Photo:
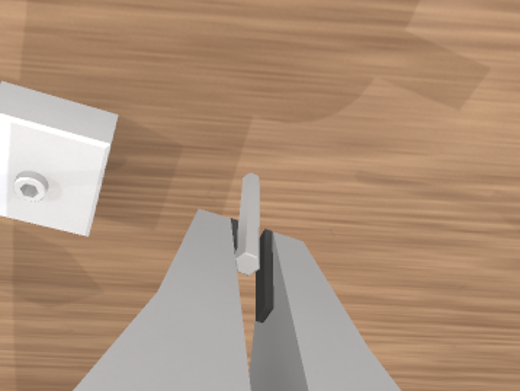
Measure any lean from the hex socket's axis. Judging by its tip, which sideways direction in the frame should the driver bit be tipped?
Left
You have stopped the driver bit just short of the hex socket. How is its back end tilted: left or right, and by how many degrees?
Left, 7°
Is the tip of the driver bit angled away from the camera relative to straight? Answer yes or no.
yes
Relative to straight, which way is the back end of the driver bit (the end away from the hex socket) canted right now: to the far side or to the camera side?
Camera side
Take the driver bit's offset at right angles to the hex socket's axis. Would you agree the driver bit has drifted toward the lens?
Yes
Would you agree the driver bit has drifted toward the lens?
Yes
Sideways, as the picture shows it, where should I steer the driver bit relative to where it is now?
Further left
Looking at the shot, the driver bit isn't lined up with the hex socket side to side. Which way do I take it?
Left
